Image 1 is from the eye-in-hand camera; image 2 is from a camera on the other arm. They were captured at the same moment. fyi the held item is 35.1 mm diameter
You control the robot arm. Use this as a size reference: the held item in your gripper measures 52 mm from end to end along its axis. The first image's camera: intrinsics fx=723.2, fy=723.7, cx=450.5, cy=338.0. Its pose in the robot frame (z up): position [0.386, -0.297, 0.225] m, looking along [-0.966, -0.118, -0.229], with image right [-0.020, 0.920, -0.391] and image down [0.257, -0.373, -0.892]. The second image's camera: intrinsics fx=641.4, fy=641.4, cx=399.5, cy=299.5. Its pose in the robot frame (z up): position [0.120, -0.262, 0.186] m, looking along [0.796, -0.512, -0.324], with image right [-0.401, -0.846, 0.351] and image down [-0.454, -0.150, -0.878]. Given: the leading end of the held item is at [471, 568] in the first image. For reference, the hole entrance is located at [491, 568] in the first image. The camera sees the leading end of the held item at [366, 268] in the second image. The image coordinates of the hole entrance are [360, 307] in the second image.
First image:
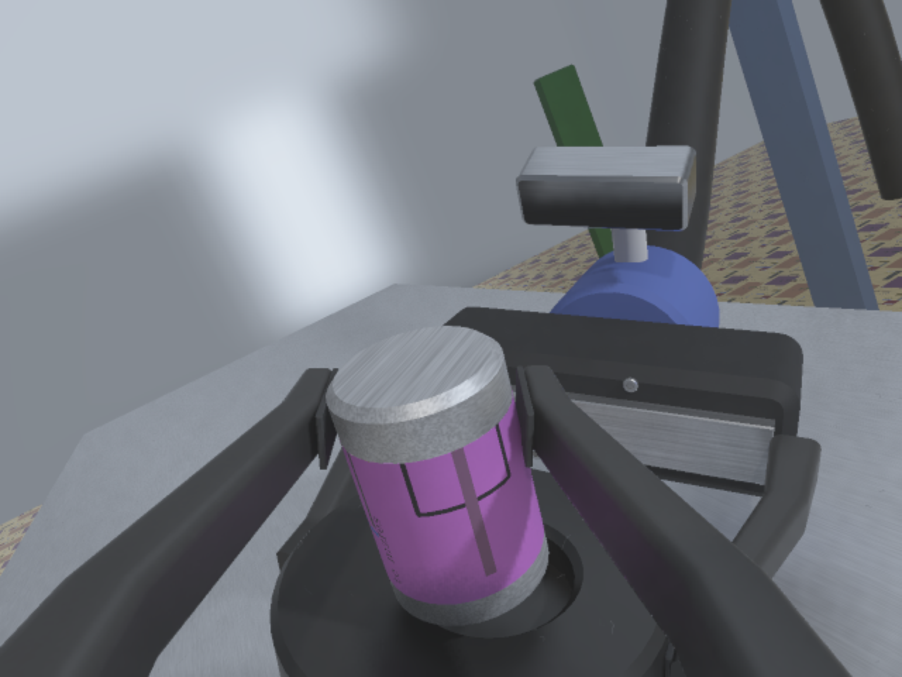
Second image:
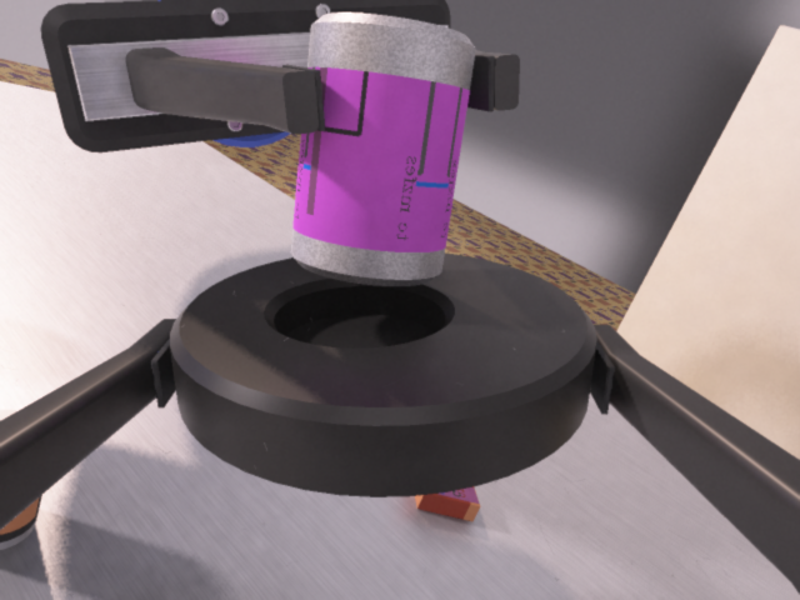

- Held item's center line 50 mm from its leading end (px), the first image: [414, 373]
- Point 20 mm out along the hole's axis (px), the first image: [486, 496]
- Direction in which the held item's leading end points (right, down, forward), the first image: [0.23, 0.88, 0.41]
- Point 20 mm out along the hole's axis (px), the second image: [359, 220]
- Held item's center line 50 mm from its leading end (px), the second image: [393, 40]
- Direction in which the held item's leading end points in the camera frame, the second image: [-0.13, 0.96, 0.26]
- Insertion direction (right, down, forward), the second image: [-0.01, 0.93, 0.36]
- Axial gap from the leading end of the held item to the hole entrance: 6.4 mm
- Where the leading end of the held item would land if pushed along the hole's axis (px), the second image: [366, 294]
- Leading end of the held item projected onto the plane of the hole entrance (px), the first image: [473, 591]

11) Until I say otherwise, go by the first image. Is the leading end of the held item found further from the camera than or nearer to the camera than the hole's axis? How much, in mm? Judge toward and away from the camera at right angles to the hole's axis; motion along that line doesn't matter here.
Nearer, 7.2 mm

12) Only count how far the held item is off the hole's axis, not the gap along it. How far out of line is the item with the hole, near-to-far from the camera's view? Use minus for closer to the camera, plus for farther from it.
-7.2 mm

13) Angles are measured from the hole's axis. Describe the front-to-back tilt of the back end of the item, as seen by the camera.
Leaning toward the camera

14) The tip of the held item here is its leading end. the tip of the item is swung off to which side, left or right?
right

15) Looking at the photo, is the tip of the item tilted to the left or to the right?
To the right.

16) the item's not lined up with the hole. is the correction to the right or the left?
to the right

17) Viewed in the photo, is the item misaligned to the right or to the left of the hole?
Left
